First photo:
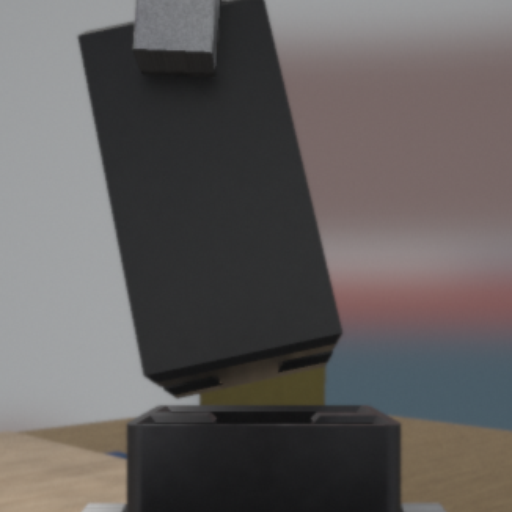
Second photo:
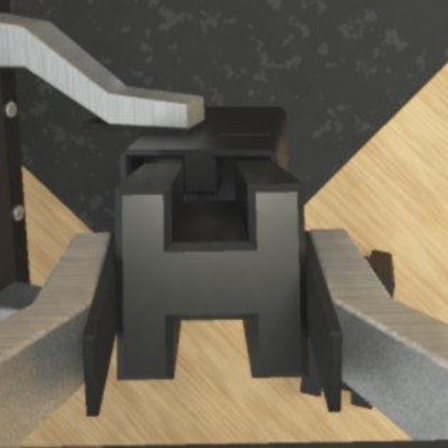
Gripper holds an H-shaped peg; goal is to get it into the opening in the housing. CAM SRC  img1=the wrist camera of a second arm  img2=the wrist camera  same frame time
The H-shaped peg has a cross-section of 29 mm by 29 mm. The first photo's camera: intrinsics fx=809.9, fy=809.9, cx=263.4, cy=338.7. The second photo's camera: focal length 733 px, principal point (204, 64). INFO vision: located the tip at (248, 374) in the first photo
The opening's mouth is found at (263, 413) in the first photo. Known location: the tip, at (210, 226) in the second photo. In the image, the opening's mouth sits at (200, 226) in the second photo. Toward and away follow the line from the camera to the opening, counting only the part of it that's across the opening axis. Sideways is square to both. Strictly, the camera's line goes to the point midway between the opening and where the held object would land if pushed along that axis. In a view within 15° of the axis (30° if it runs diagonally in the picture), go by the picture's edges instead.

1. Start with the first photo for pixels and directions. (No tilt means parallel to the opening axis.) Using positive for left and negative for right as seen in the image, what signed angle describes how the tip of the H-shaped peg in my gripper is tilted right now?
-12°

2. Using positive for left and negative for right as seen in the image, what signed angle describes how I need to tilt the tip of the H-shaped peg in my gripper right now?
12°

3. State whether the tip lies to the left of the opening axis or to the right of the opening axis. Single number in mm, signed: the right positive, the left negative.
-2

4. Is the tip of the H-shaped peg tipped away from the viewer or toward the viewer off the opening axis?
Toward

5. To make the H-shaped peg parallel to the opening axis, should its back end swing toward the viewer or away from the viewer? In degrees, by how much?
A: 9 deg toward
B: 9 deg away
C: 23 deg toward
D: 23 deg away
A

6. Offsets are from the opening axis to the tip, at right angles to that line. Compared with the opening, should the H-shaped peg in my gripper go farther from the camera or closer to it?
It should go closer to the camera.

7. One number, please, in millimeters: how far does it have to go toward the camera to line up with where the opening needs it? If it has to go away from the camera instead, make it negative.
+3 mm
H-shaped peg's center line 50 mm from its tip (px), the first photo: (187, 86)
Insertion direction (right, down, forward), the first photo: [0.00, 1.00, -0.01]
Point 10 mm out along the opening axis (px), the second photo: (193, 243)
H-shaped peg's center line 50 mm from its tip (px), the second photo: (211, 274)
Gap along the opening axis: 6 mm
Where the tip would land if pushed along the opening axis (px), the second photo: (213, 217)
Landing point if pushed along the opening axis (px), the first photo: (248, 411)
